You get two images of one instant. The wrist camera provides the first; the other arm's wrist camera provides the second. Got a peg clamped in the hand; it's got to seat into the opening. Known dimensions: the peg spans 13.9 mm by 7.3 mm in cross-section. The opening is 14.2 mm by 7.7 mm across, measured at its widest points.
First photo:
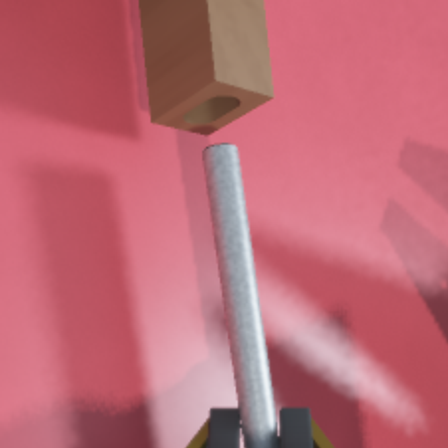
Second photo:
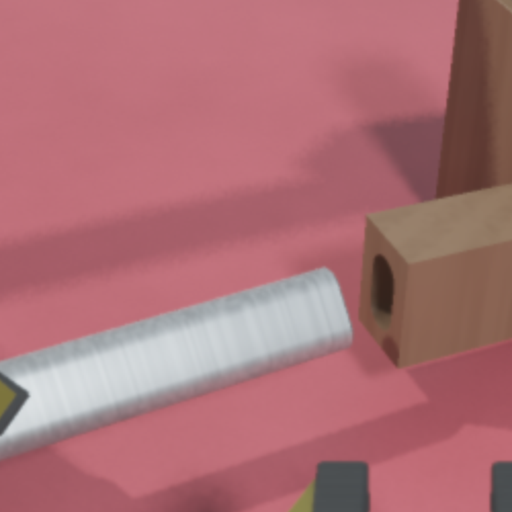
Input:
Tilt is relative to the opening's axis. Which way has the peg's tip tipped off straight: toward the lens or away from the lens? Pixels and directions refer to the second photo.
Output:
Away from the lens, by 2°.
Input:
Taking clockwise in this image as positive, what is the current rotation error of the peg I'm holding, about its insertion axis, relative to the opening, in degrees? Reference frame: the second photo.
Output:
-41°
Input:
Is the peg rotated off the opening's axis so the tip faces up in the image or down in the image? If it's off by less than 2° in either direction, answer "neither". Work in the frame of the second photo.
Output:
up
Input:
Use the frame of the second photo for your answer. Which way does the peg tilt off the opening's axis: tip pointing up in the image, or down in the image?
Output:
up
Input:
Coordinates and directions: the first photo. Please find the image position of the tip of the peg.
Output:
(219, 153)
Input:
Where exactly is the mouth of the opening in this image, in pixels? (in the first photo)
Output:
(211, 110)
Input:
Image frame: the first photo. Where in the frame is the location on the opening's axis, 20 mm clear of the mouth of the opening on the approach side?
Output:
(221, 207)
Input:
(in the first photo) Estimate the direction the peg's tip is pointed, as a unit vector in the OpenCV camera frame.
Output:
[-0.14, -0.99, -0.03]
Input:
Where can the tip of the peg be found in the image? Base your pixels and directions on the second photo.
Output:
(338, 307)
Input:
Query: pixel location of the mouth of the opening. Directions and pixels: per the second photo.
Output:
(382, 292)
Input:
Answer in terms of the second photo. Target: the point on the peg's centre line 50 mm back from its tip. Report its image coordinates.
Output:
(45, 397)
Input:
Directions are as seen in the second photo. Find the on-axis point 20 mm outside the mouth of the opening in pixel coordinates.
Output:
(272, 319)
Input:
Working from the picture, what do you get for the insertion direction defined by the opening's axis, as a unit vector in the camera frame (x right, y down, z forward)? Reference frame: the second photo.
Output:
[0.87, -0.27, 0.41]
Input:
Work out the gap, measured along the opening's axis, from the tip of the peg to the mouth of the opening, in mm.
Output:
9 mm
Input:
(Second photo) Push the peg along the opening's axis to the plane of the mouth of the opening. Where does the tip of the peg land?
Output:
(384, 296)
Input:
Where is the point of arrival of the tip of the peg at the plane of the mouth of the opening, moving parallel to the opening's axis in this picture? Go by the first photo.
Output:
(215, 111)
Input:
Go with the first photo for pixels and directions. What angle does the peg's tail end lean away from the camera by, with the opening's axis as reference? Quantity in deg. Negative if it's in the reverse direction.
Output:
3
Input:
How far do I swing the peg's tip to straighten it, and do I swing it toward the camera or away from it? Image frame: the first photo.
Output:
3°, away from the camera
